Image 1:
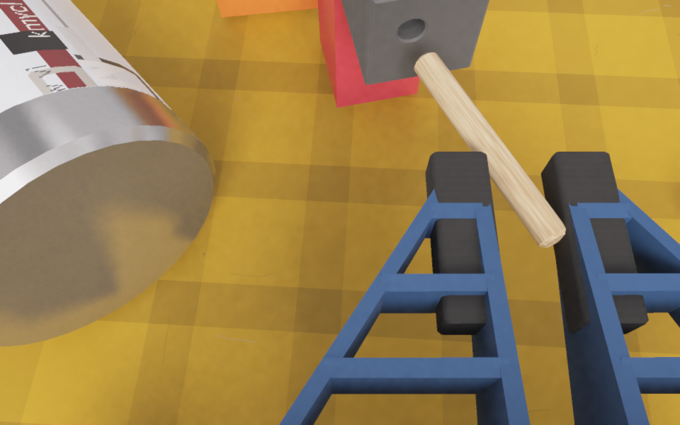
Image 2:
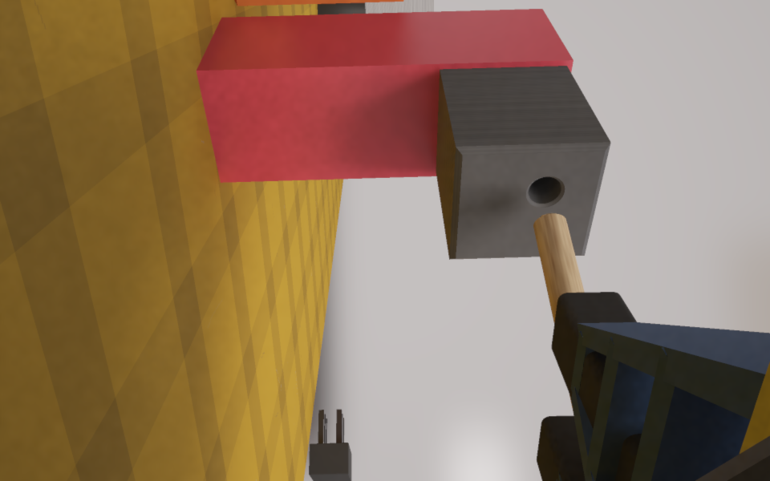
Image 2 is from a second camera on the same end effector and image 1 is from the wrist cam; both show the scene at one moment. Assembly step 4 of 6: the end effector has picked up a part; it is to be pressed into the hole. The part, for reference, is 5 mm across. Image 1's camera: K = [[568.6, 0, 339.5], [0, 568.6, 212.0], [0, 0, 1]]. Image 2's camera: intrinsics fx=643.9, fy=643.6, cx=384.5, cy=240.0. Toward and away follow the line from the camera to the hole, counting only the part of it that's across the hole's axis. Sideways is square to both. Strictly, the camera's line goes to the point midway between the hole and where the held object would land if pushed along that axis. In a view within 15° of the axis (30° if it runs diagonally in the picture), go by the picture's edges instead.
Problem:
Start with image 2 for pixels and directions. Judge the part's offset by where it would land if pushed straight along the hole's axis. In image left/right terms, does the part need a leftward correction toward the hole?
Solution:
No

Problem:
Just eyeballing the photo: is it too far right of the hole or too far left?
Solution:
It's too far left.

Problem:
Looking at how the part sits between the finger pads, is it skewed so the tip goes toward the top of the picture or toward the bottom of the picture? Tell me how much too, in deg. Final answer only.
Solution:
up, 26 deg

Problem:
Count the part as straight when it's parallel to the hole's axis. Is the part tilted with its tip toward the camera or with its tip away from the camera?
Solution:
It's tilted 14° with its tip toward the camera.

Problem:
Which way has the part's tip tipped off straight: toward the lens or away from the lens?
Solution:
Toward the lens, by 14°.

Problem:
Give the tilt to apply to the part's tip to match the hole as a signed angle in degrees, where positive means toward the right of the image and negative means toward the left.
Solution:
-5°
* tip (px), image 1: (424, 60)
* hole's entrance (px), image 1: (412, 31)
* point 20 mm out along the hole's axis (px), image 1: (441, 116)
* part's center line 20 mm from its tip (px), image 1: (482, 141)
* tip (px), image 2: (549, 220)
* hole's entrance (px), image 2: (545, 192)
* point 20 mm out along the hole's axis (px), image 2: (576, 274)
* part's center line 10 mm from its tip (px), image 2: (561, 274)
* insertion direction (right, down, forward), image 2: [-0.02, -0.63, 0.77]
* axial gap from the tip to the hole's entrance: 6.7 mm
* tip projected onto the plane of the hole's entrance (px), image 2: (539, 195)
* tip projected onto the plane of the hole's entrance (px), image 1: (414, 33)

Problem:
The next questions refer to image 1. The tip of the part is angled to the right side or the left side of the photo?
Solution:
It is angled to the left side.
